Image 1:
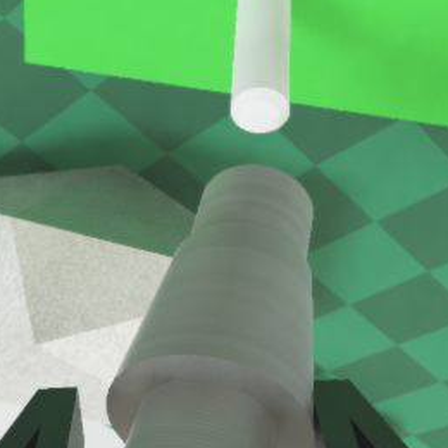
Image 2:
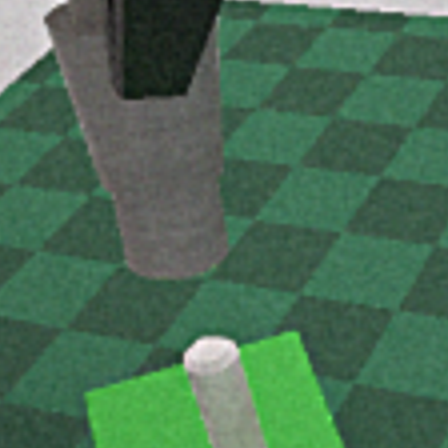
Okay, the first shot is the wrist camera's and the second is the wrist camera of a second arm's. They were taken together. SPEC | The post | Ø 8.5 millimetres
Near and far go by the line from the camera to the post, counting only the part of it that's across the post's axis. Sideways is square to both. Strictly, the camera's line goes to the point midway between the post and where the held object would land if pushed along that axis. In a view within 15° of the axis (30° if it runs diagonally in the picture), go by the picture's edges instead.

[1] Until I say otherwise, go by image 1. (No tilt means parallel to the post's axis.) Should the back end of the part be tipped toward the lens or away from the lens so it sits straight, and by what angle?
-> Away from the lens, 8°
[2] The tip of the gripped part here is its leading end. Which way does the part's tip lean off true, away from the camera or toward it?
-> Away
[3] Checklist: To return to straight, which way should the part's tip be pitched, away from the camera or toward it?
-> The tip should be pitched 8° toward the camera.
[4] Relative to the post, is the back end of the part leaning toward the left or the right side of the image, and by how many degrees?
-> Toward the left side, 7 degrees
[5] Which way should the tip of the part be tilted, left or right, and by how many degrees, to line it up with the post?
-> Left, 7 degrees
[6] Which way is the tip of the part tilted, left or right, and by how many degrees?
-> Right, 7 degrees
